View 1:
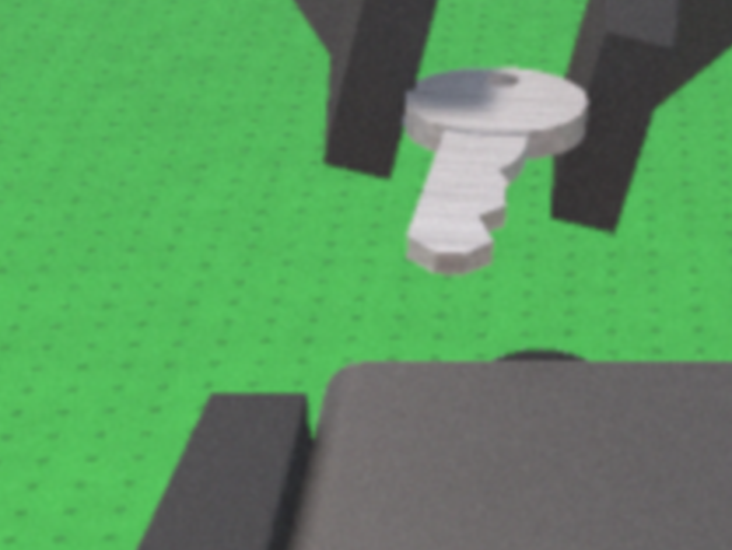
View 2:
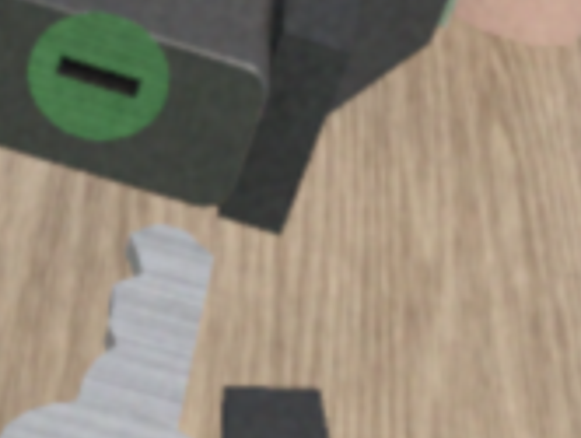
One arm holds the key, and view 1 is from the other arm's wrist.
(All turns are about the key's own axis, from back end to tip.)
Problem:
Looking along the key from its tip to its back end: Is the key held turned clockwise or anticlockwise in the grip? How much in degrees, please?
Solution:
13° anticlockwise

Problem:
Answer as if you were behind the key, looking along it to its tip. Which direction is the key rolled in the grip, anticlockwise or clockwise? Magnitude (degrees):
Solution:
13° clockwise

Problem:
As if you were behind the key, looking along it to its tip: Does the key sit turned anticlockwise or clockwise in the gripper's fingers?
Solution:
Clockwise

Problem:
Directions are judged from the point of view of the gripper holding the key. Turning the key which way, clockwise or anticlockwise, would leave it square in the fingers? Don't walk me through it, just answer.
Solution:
Anticlockwise

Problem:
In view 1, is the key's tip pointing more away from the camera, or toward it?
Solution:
Toward
